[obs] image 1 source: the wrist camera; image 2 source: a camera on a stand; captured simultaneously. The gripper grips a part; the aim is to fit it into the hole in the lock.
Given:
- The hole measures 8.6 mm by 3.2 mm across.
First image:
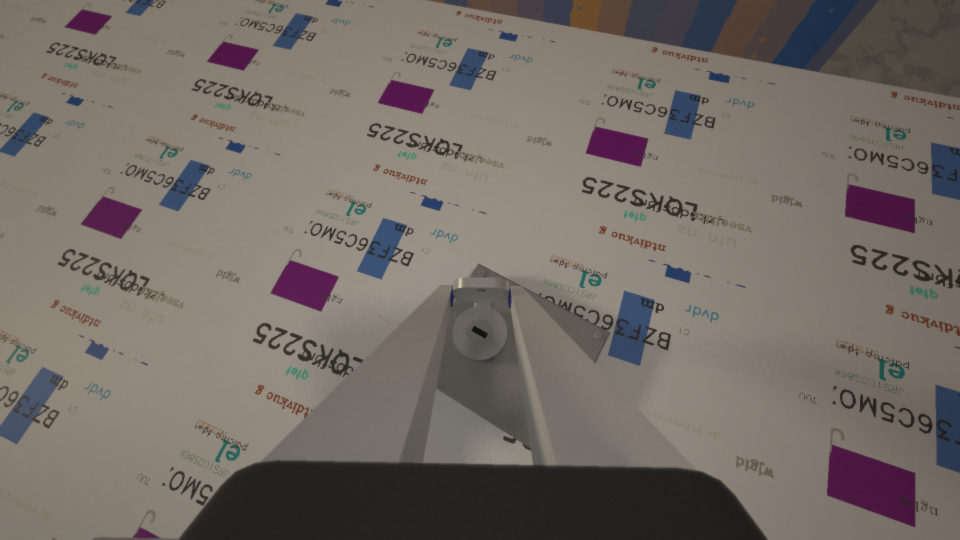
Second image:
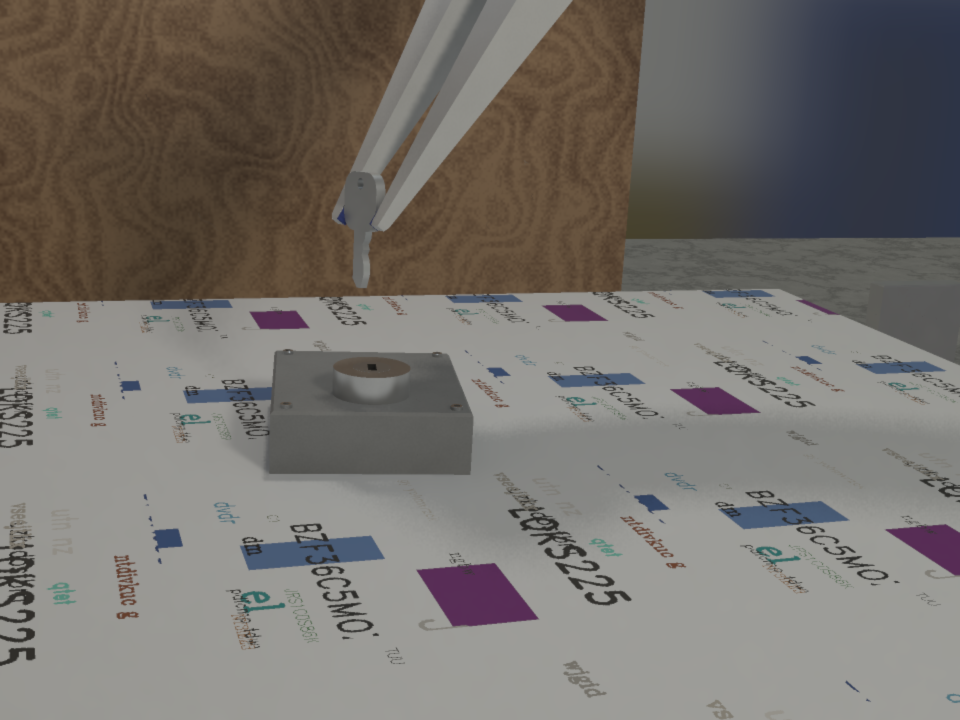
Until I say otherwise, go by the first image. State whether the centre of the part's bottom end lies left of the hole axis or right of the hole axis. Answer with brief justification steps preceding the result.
Bottom at (480, 308), hole at (479, 332)
Gap along the axis ≈ 29.7 mm
Pushed straight in, it lands at (484, 324)
Its miss has a component of 5.1 px right
Scale that way ≈ 1.92 px/mm
Offset = 5.1 / 1.92 = 2.7 mm
Answer: right
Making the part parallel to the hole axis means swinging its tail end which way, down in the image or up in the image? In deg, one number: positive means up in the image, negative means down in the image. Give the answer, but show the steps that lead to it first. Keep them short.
Bottom at (480, 308)
30 mm back along its center line: (480, 291)
If it were straight, that would be at (475, 287)
The difference has a component of 3.9 px down in the image
At about 2.47 px/mm, that's 3.9 / 2.47 = 1.6 mm
Its tail end leans asin(1.6 / 30) = 3° that way, so its bottom points up in the image
Answer: +3
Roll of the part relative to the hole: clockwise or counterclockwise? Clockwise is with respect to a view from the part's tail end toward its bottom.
counterclockwise
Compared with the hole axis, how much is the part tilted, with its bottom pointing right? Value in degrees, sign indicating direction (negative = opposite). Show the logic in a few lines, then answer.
Bottom at (480, 308)
30 mm back along its center line: (480, 291)
If it were straight, that would be at (475, 287)
The difference has a component of 6.0 px right
At about 2.6 px/mm, that's 6.0 / 2.6 = 2.3 mm
Its tail end leans asin(2.3 / 30) = 4° that way, so its bottom points left
Answer: -4
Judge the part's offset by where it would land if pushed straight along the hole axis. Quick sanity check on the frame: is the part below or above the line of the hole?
Above
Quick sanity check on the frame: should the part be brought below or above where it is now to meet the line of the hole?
Below
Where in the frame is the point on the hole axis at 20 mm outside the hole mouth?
(476, 322)
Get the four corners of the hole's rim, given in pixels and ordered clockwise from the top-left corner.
(474, 325), (488, 333), (485, 338), (471, 330)
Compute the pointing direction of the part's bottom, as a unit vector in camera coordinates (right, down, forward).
[0.00, 0.32, 0.95]
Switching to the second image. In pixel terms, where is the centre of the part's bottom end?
(361, 287)
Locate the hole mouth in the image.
(372, 367)
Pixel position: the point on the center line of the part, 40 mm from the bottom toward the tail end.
(365, 175)
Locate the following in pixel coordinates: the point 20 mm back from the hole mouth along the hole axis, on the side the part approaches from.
(373, 314)
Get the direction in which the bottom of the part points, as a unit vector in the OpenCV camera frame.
[-0.05, 0.98, 0.18]
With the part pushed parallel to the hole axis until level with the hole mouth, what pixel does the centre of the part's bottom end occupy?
(359, 366)
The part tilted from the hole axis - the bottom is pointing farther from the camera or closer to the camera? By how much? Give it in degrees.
closer, 5°
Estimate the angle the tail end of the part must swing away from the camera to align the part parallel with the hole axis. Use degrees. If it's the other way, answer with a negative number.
-5
